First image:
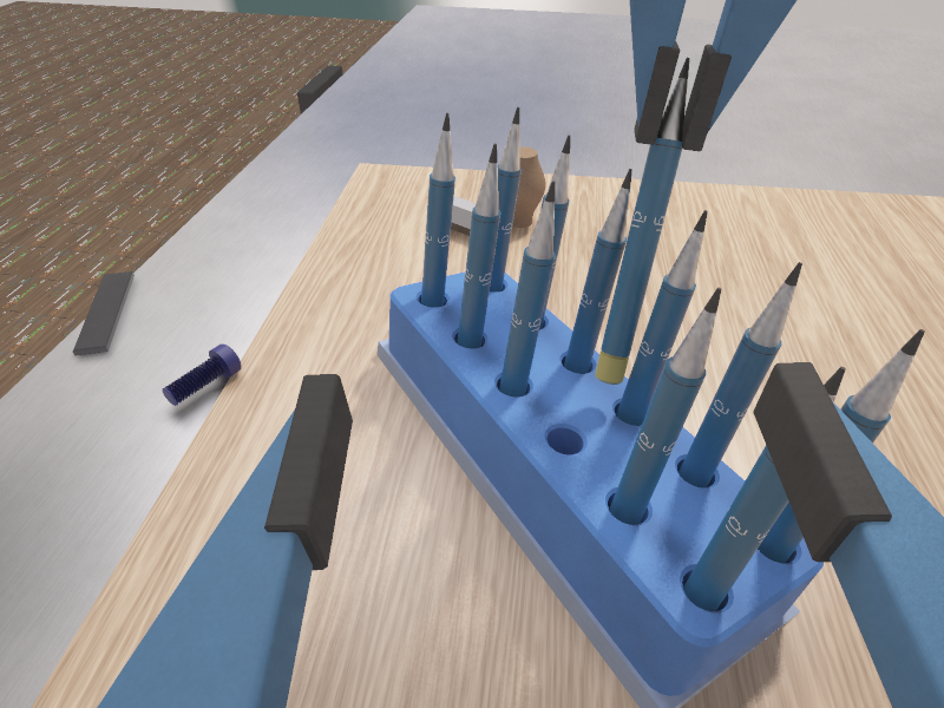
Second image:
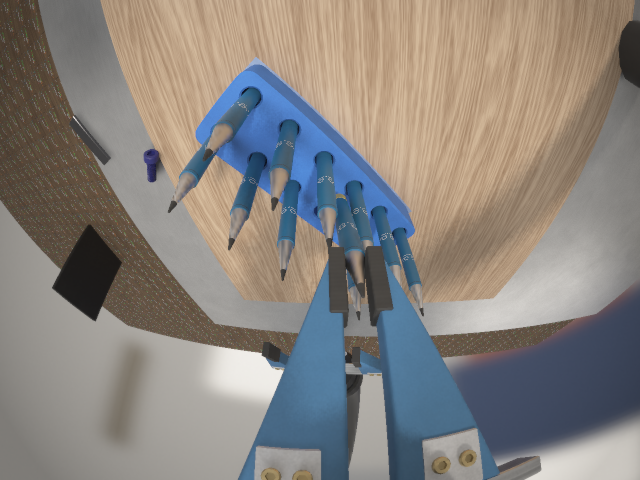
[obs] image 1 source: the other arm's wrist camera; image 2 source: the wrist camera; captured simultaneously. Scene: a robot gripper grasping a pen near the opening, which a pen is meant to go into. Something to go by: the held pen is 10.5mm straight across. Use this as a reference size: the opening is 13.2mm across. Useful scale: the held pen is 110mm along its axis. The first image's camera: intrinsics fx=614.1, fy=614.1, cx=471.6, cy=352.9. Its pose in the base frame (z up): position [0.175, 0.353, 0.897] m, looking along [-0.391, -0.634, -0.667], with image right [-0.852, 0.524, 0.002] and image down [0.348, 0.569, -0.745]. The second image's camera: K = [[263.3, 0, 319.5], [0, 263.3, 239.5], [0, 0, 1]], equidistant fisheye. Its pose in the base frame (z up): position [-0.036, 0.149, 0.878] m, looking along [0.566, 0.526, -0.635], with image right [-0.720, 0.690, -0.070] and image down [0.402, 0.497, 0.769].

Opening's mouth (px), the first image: [565, 438]
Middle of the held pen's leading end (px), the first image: [608, 380]
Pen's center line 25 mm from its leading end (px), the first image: [624, 315]
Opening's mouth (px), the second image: [322, 212]
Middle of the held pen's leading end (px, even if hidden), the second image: [338, 200]
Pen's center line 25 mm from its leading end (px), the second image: [341, 211]
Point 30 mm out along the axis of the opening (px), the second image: [323, 239]
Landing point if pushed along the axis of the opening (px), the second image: [337, 189]
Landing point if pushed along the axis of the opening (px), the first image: [599, 406]
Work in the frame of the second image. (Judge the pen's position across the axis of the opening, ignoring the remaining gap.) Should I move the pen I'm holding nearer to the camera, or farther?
I should move it farther.
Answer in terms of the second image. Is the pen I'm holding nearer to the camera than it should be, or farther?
It's nearer than it should be.
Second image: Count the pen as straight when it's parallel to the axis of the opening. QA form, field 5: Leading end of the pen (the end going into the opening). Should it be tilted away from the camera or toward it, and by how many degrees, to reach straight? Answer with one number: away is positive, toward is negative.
-20°
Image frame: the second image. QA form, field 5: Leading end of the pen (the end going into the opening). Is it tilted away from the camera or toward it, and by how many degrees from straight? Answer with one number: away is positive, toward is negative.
20°
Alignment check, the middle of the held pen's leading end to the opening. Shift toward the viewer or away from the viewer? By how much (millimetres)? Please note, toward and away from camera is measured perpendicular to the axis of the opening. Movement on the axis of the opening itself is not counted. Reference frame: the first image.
23 mm toward
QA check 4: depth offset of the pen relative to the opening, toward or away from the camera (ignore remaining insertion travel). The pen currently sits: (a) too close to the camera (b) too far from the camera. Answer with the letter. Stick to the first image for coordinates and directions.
b
